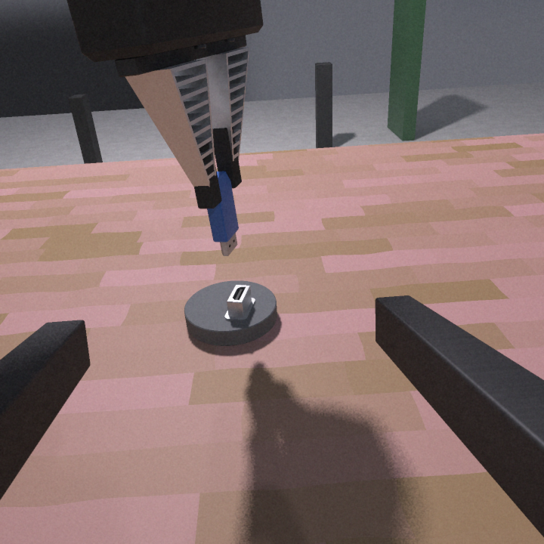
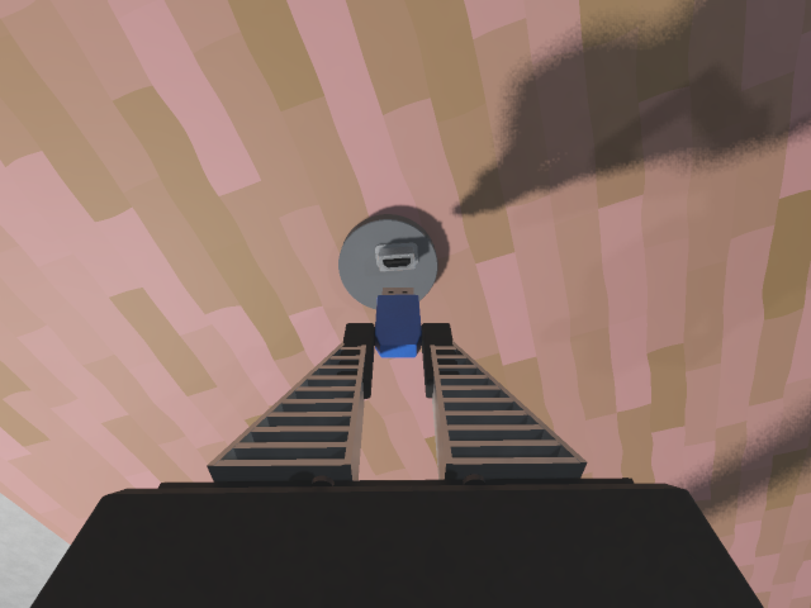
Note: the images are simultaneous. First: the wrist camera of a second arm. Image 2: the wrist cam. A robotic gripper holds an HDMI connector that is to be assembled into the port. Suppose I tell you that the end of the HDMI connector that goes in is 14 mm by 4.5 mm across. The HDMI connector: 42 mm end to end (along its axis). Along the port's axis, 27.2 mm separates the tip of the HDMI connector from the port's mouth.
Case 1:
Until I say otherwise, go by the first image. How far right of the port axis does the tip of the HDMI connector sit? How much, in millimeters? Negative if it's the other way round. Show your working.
Tip at x=229, y=250, port at x=238, y=293
Gap along the axis ≈ 27.2 mm
Pushed straight in, it lands at x=234, y=293
Its miss has a component of 4.7 px left
Scale that way ≈ 1.77 px/mm
Offset = 4.7 / 1.77 = 2.7 mm
So: -2.7

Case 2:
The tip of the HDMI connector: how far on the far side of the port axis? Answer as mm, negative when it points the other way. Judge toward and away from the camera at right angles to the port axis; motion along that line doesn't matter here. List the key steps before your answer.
The first image: tip at x=229, y=250, port at x=238, y=293
The second image: tip at x=398, y=291, port at x=396, y=262
Let g be the gap along the axis, d the offset away from the first image's camera, and s the offset to the right in the first image
s ≈ -2.6 mm
In the first image it looks 23.5 mm out along the axis: 0.85 g + 0.53 d = 23.5
In the second image it looks 0.3 mm across the axis (right is positive): -0.92 d - 0.39 s = 0.3
Solving: g = 27.2 mm, d = 0.8 mm
So: 0.8

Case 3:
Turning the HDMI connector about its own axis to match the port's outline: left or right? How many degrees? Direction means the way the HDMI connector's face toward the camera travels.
right, 4°

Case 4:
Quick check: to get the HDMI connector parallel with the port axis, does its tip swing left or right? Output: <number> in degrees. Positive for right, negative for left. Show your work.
Tip at x=229, y=250
20 mm back along its center line: x=223, y=216
If it were straight, that would be at x=225, y=216
The difference has a component of 2.6 px left
At about 1.92 px/mm, that's 2.6 / 1.92 = 1.4 mm
Its tail end leans asin(1.4 / 20) = 4° that way, so its tip points right
So: -4

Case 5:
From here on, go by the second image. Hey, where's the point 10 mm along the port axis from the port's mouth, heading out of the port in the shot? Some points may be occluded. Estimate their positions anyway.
x=397, y=270

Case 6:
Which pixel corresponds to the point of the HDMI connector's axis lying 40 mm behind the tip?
x=398, y=347

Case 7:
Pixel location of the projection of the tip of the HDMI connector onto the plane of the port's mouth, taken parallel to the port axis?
x=397, y=267

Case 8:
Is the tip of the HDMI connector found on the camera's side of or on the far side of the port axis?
far side

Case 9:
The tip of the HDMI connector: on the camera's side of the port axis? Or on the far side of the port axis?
far side
